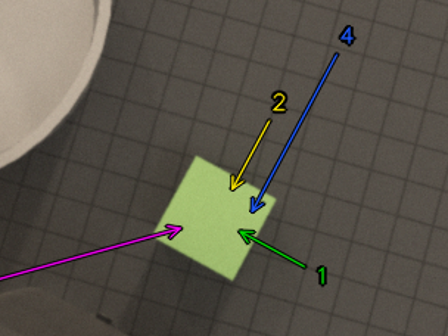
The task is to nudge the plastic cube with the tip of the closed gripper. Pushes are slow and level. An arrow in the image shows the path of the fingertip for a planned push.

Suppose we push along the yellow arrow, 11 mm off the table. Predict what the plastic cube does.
It slides along with almost no turn.
